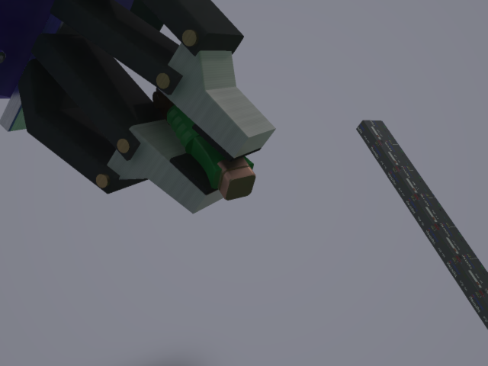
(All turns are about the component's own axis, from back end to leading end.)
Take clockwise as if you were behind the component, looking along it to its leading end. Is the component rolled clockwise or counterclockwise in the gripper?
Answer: Clockwise
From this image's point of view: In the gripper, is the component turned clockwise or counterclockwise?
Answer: Counterclockwise
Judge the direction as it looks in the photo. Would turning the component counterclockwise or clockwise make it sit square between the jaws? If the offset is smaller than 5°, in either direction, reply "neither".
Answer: Clockwise
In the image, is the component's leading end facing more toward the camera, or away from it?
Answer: Toward
